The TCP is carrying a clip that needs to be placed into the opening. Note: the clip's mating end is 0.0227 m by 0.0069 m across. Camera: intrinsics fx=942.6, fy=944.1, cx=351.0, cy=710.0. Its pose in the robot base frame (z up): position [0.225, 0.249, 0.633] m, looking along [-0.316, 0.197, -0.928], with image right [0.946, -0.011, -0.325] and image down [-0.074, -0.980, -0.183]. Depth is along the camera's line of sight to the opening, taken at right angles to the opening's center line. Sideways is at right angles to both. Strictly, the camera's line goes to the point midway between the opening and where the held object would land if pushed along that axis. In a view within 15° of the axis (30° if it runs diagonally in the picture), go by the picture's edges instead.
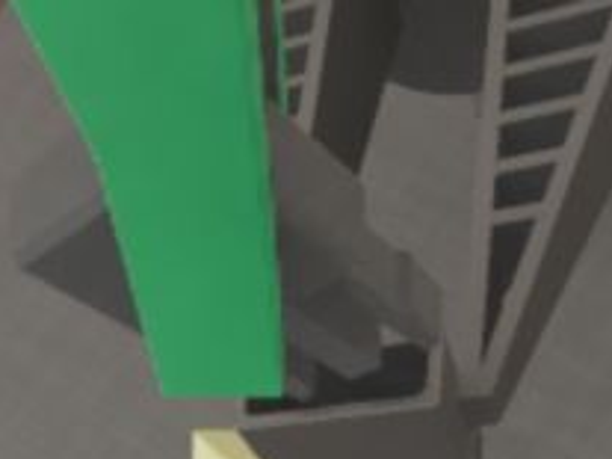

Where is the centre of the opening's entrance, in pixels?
(334,379)
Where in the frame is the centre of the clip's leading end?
(367,347)
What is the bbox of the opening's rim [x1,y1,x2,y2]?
[243, 338, 431, 417]
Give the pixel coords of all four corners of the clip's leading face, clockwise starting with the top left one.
(301,349), (441,286), (442,344), (300,402)
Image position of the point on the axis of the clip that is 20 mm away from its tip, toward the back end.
(243,261)
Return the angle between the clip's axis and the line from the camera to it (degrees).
47°
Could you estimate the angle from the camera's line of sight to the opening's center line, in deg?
42°
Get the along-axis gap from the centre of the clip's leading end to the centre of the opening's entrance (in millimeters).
4 mm
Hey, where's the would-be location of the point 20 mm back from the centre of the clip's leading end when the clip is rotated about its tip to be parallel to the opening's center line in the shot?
(302,213)
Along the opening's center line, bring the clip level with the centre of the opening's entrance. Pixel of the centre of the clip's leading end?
(377,368)
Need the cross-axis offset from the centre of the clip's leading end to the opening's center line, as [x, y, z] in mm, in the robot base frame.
[-5.5, -0.3, 0.0]
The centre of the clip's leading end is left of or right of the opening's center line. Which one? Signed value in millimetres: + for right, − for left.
5
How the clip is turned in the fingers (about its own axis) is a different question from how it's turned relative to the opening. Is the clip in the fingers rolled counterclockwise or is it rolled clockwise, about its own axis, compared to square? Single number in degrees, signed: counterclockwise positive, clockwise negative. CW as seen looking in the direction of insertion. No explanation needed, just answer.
-10
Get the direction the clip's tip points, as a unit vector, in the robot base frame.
[0.34, 0.02, -0.94]
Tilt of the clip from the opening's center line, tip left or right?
right
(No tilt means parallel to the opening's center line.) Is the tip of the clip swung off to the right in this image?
Yes.
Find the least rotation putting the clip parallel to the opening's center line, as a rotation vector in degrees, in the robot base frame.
[-8, 19, -2]
